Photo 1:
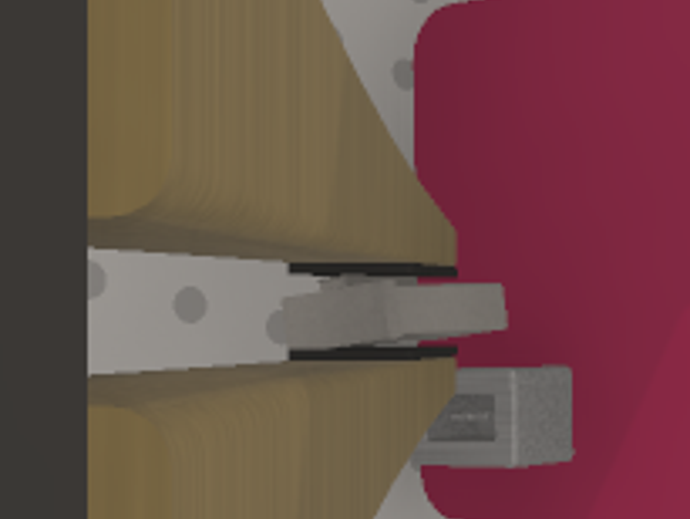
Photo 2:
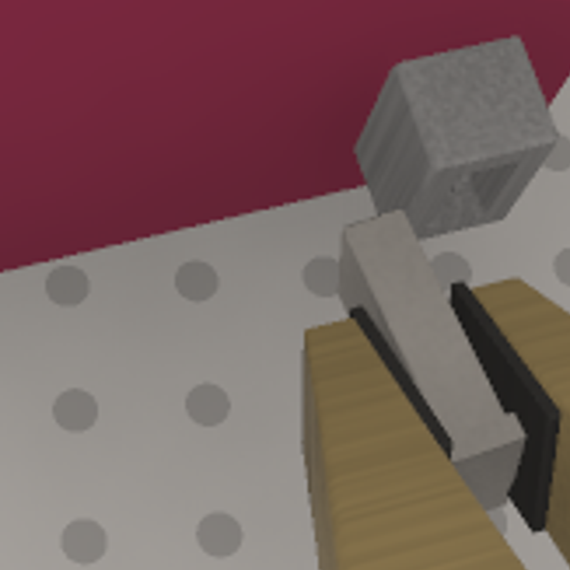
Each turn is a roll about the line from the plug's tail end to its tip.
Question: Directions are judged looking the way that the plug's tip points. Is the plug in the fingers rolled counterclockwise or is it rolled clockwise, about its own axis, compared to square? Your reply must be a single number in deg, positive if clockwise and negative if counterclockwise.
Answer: -8

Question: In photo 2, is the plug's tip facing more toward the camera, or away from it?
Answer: away
